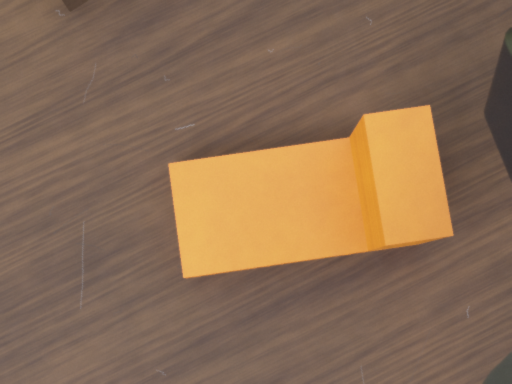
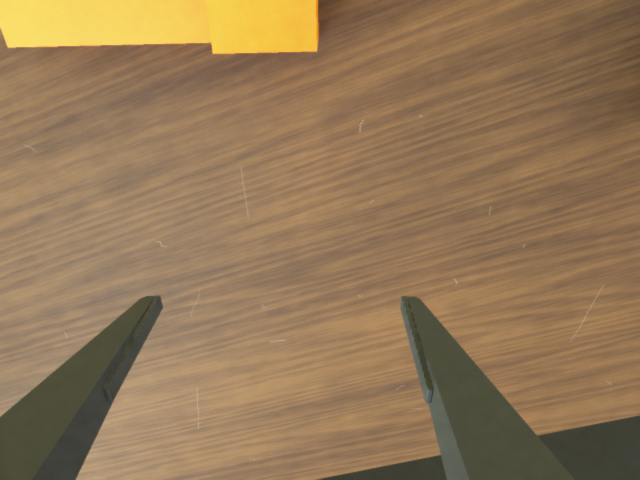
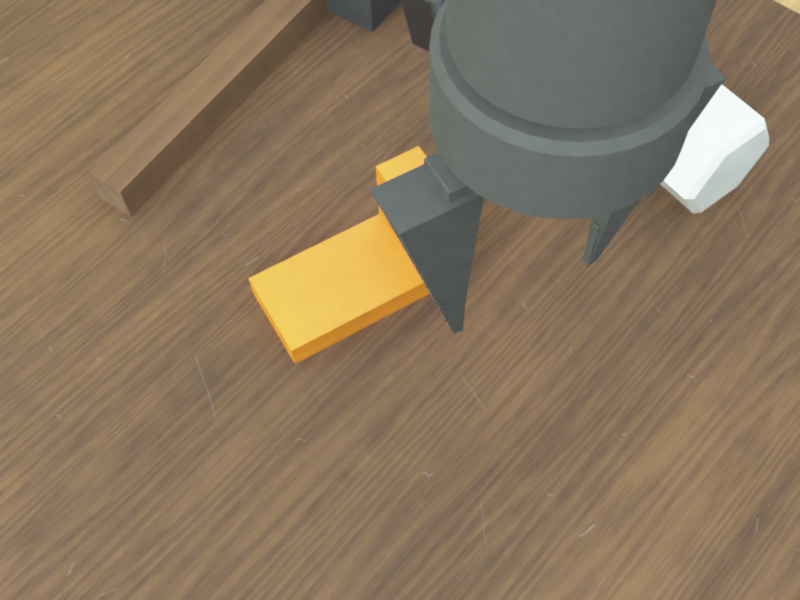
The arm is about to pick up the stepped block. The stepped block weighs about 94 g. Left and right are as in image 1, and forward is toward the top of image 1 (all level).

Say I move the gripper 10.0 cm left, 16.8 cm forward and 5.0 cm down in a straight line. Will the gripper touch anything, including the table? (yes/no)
yes
